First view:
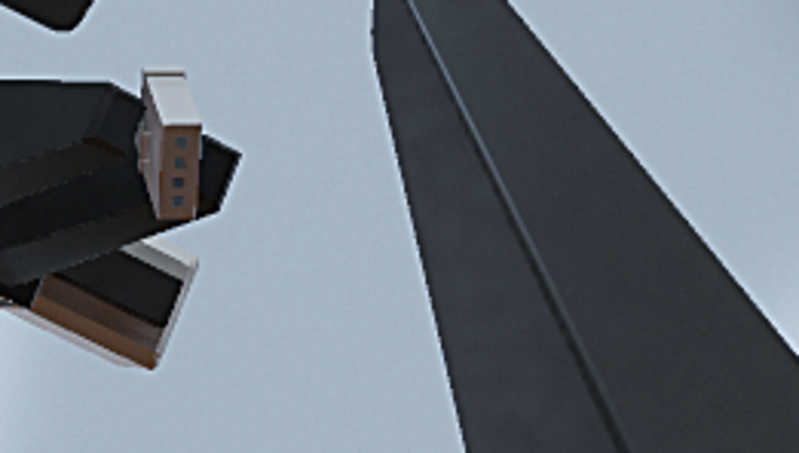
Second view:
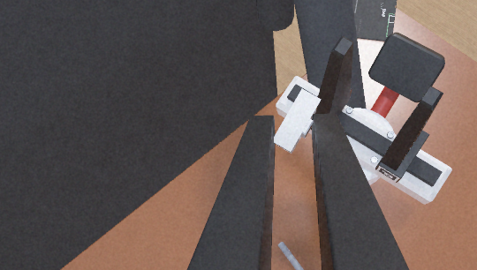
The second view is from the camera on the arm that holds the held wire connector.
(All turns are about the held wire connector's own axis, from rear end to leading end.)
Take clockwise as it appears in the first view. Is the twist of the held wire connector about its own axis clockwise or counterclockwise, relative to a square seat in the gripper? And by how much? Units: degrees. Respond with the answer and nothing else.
Counterclockwise, 31 degrees

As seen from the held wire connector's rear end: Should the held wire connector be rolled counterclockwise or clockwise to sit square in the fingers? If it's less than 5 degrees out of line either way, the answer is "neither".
Counterclockwise

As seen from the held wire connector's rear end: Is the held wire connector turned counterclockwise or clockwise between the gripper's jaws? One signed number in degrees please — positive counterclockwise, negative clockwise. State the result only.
-31
